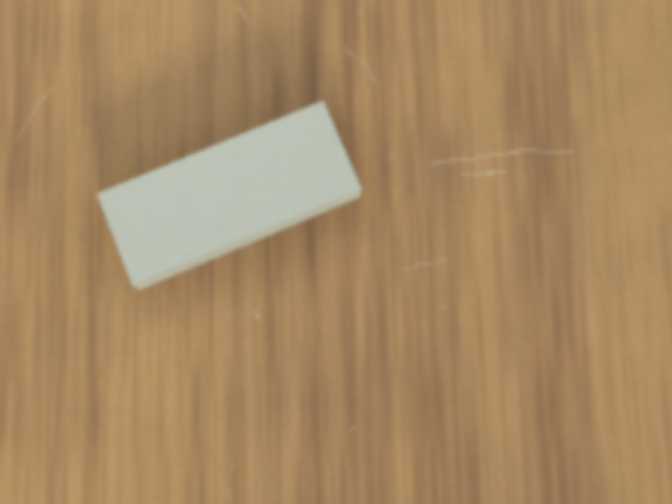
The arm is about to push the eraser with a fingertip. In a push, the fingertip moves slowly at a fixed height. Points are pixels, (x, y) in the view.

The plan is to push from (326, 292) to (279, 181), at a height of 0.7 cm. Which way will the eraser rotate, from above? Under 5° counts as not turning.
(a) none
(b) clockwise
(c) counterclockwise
c
